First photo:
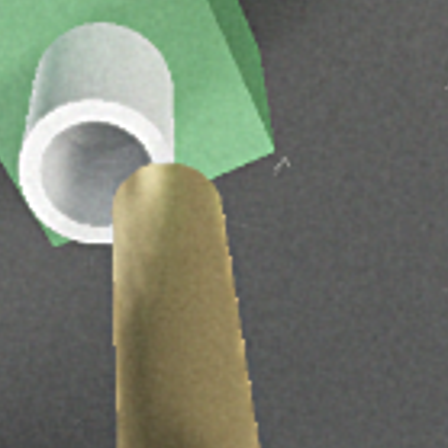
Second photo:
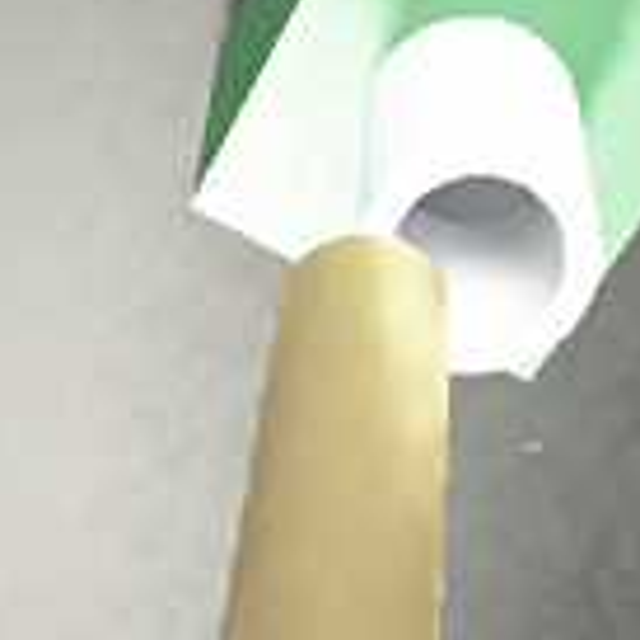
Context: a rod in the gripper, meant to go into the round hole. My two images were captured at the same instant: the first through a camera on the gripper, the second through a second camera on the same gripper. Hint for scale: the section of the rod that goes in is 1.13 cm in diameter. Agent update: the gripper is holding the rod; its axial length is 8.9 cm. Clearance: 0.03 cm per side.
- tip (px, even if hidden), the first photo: (166, 207)
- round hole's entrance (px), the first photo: (97, 175)
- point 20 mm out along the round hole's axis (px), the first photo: (89, 277)
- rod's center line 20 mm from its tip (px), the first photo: (176, 315)
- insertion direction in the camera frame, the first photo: [-0.03, -0.68, 0.73]
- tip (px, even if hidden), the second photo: (365, 305)
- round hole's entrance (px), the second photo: (477, 261)
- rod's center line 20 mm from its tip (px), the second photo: (347, 475)
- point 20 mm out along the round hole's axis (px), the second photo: (488, 423)
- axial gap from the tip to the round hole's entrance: 2 mm
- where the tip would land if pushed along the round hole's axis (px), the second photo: (365, 290)
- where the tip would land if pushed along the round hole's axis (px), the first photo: (166, 197)
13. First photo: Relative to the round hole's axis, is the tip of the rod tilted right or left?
left
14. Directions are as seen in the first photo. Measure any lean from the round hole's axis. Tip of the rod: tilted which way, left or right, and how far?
2.3° to the left
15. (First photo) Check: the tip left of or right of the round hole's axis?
right
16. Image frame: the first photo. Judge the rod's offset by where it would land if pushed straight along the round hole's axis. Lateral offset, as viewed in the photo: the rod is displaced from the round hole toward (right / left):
Right
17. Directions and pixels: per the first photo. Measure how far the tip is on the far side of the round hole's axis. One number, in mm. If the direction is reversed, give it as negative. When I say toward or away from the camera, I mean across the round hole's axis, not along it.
2
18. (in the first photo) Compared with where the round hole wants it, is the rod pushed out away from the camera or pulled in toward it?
Pushed out
